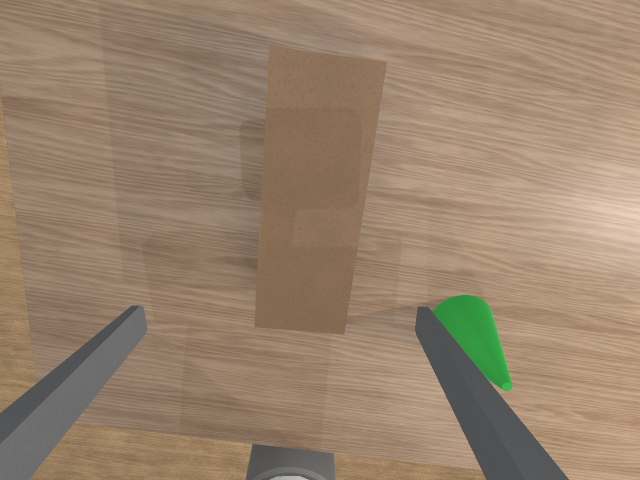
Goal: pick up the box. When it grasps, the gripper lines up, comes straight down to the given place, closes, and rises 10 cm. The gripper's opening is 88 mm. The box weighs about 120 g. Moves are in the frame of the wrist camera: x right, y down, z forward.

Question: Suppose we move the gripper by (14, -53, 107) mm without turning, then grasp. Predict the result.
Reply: It's held firmly, and lifts cleanly.

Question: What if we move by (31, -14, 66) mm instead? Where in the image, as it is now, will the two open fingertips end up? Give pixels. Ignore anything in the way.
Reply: (270, 260) and (437, 261)

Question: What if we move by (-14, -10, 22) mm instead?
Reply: (139, 279) and (364, 280)
